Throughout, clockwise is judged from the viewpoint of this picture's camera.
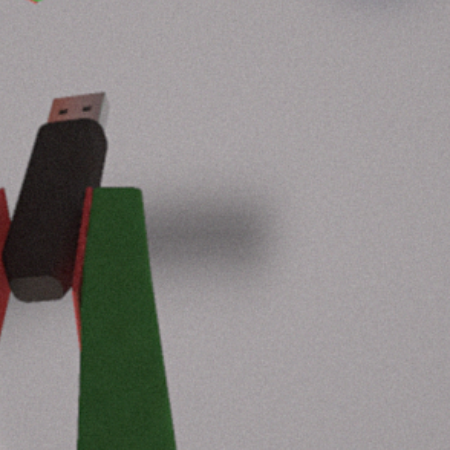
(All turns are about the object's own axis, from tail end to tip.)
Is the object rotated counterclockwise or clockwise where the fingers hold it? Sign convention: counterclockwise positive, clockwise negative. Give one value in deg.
11
